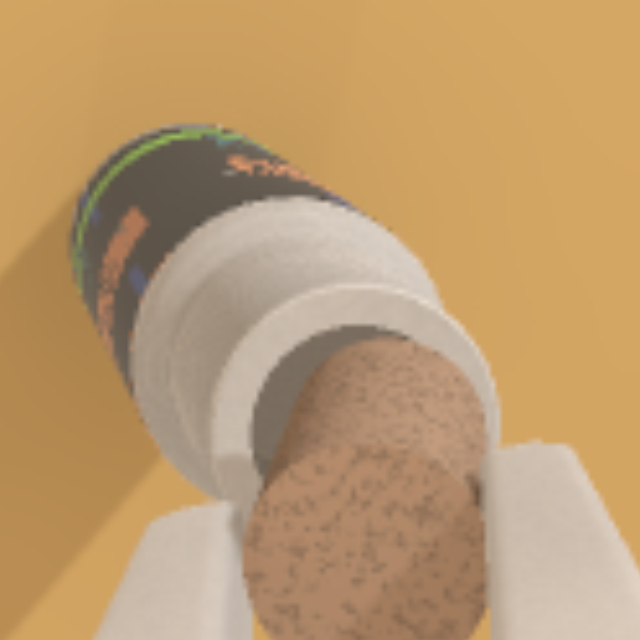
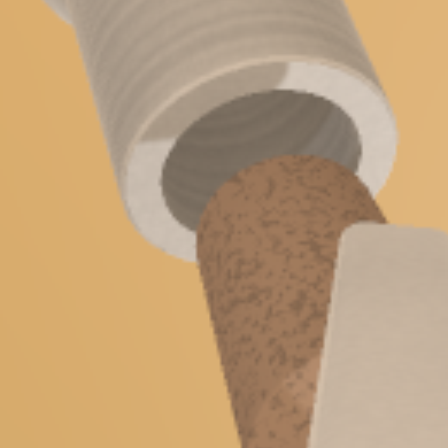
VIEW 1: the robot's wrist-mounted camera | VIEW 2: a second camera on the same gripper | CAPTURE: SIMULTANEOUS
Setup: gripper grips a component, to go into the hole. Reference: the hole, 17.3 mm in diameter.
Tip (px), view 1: [388, 432]
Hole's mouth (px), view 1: [356, 430]
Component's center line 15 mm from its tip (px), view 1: [378, 497]
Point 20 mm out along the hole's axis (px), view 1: [402, 482]
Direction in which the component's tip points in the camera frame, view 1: [0.06, -0.19, 0.98]
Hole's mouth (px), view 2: [262, 168]
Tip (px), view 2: [288, 236]
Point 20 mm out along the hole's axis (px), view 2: [325, 344]
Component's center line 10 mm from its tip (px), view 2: [314, 301]
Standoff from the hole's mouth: 7 mm
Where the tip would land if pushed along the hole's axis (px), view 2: [268, 182]
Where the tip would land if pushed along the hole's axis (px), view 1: [374, 416]
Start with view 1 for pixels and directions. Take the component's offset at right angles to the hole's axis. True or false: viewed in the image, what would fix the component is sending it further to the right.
False
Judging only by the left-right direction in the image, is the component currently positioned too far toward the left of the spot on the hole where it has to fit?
No
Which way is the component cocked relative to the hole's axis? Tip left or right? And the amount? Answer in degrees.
13.1° right
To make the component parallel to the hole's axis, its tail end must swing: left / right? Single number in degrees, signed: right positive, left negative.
+13.1
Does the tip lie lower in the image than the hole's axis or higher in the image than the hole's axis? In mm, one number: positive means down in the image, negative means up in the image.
-1
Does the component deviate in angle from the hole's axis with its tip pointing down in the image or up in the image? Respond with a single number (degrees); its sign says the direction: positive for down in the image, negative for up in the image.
-7.4
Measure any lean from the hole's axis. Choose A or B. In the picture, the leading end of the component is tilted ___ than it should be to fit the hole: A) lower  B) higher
B
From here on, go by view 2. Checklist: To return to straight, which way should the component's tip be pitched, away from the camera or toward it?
The tip should be pitched 15.1° toward the camera.
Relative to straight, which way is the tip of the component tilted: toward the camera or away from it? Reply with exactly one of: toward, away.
away
